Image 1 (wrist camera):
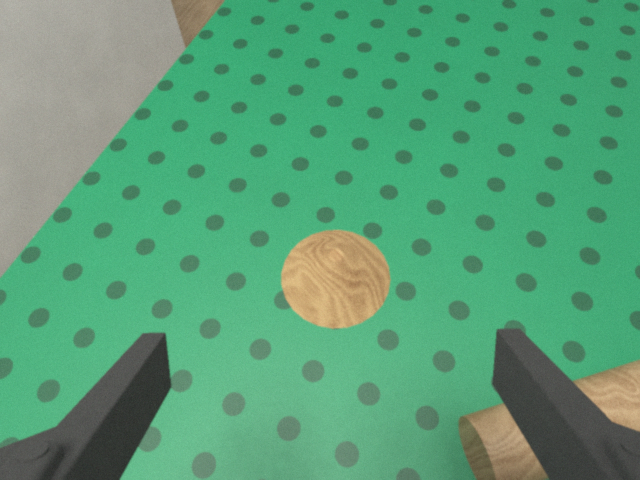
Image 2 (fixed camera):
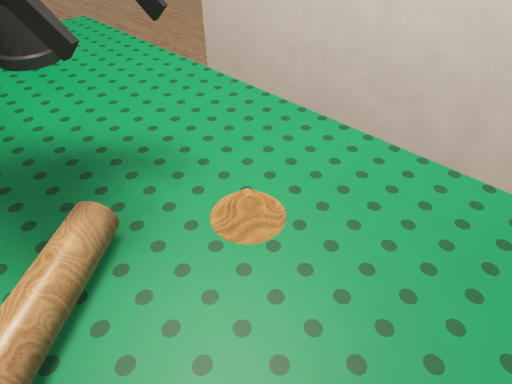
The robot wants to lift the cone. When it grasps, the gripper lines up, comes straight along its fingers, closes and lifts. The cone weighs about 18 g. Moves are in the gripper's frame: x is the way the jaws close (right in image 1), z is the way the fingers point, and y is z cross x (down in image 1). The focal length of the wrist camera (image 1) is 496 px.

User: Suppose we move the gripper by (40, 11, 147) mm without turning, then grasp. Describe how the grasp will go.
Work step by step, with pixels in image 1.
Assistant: Open fingertips: (327, 245) and (478, 243)
Their height above the table: 22 mm
Way in: a finger hits the cone at (327, 263).
Answer: A finger hits the cone on the way in.
